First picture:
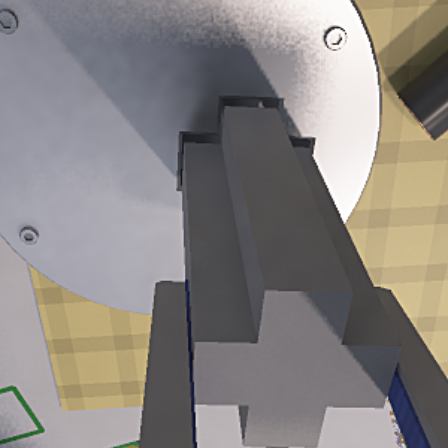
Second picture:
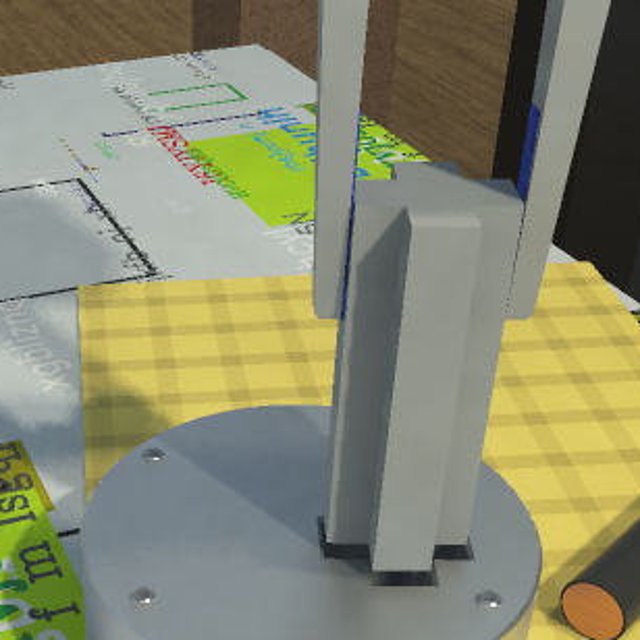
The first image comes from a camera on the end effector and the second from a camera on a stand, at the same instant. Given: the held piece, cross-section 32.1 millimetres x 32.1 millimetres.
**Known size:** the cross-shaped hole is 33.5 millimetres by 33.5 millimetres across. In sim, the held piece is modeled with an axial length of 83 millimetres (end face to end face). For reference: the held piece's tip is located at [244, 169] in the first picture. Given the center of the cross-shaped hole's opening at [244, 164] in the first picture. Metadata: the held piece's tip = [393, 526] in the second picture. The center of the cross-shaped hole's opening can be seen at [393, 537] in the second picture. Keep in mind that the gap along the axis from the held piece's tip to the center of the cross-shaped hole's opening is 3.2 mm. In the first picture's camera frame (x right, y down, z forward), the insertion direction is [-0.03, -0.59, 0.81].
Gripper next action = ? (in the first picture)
It's lined up and straight, so push it straight in.

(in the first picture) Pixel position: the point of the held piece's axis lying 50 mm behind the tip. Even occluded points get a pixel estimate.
[267, 268]

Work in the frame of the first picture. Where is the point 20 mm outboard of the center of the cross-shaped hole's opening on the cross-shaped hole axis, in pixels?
[252, 197]

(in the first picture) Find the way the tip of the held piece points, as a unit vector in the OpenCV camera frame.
[-0.03, -0.59, 0.81]

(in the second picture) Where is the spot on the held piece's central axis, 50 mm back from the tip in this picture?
[416, 340]

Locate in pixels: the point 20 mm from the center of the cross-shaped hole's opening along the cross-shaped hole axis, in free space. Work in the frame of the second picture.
[402, 468]

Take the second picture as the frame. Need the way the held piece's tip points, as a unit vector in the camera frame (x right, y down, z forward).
[0.01, 0.80, 0.60]

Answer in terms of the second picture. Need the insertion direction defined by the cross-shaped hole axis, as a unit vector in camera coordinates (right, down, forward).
[0.01, 0.80, 0.60]

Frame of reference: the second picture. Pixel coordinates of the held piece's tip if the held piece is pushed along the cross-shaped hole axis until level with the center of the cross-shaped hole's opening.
[392, 537]

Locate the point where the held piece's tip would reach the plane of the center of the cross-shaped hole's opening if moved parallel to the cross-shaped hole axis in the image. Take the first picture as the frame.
[243, 164]
